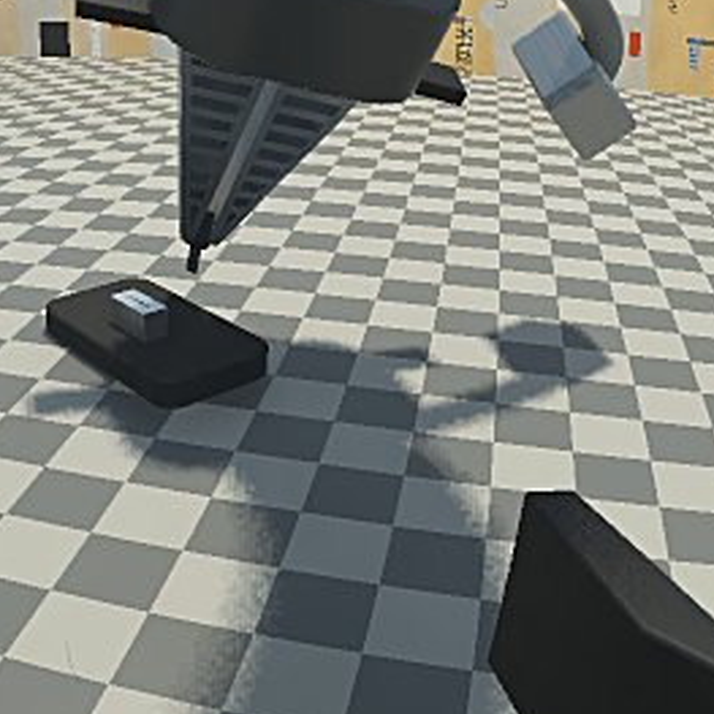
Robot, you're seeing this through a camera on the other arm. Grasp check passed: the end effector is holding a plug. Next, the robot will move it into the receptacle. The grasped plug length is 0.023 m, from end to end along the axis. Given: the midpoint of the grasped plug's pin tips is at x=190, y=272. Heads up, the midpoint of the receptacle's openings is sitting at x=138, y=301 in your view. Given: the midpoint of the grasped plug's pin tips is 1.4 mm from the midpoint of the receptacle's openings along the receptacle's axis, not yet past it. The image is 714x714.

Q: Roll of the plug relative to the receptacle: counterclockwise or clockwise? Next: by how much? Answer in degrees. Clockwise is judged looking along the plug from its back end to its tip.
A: Unclear from this view: probably between 58.0 deg clockwise and 18.0 deg clockwise. I'd look again from closer, or from another side.

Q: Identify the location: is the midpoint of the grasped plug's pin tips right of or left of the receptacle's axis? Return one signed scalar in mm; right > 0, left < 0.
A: 18.3

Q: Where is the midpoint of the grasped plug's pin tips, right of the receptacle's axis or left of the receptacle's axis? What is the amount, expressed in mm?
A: 18.3 mm right

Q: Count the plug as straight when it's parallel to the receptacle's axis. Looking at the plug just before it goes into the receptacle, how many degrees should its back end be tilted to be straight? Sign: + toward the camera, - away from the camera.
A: +14.7°

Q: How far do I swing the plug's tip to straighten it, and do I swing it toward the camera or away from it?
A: 14.7°, away from the camera

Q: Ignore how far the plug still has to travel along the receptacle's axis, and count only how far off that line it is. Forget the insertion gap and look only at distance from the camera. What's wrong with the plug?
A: Too far from the camera.

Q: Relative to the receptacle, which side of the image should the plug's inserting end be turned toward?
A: Right

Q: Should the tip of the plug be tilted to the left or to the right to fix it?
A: The tip should be tilted to the right.
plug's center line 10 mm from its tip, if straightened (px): x=190, y=245
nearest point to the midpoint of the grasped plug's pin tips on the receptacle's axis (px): x=138, y=297
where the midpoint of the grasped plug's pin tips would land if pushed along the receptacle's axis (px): x=191, y=275
